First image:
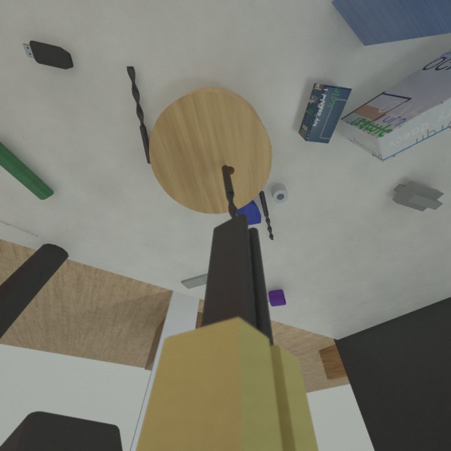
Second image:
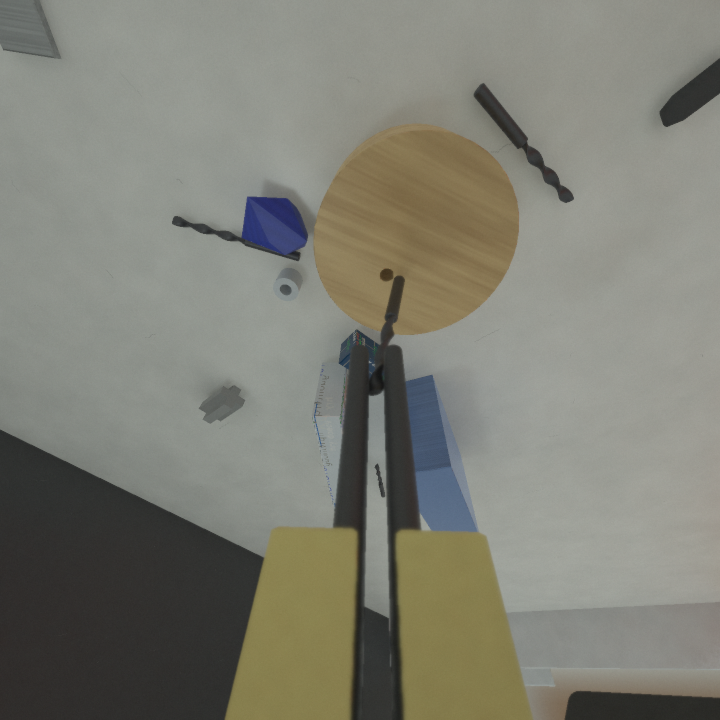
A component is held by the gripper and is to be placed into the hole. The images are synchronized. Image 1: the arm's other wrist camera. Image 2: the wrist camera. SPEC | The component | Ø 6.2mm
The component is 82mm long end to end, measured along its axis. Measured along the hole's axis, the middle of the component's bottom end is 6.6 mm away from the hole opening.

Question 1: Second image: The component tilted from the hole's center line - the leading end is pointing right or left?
Right
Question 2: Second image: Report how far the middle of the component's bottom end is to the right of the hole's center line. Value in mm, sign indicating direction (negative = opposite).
6.7
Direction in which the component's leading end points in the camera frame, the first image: [-0.10, -0.72, 0.69]
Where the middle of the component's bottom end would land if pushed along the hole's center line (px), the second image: (398, 274)
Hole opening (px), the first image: (230, 170)
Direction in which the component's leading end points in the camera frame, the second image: [0.20, -0.68, 0.71]
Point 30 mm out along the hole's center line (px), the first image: (229, 186)
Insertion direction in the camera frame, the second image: [0.04, -0.65, 0.75]
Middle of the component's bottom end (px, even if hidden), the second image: (399, 279)
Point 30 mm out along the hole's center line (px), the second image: (388, 302)
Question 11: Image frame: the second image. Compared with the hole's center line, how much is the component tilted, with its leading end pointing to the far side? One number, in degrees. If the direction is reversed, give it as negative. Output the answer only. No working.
-1
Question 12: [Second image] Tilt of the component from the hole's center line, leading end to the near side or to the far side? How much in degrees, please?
Near side, 1°
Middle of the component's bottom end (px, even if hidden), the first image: (225, 168)
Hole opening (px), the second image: (386, 275)
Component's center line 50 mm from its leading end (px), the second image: (387, 336)
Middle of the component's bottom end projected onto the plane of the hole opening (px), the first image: (225, 164)
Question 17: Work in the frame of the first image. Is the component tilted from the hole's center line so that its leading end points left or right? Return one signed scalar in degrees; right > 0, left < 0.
-8
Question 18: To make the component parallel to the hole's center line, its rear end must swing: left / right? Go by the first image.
Left
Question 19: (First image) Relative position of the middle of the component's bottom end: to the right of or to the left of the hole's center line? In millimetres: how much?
Left, 4.4 mm
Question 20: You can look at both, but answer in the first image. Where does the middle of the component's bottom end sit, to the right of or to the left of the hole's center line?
Left
